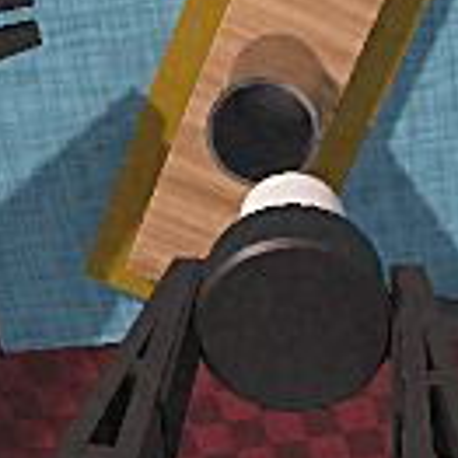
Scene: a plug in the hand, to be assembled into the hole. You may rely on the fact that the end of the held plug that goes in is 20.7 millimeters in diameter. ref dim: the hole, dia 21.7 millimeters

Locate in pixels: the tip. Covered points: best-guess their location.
(292, 223)

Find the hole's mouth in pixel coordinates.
(262, 134)

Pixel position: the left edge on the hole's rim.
(211, 124)

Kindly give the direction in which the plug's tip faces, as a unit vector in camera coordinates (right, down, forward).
[-0.09, -0.23, 0.97]

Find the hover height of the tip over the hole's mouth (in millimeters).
24.8

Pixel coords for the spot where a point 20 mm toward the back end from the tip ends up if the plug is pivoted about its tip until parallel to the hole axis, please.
(287, 268)

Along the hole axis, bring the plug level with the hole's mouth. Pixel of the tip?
(297, 178)

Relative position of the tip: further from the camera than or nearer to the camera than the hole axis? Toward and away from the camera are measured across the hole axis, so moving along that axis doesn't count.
Further

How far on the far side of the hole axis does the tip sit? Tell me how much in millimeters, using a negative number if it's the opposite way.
8.4
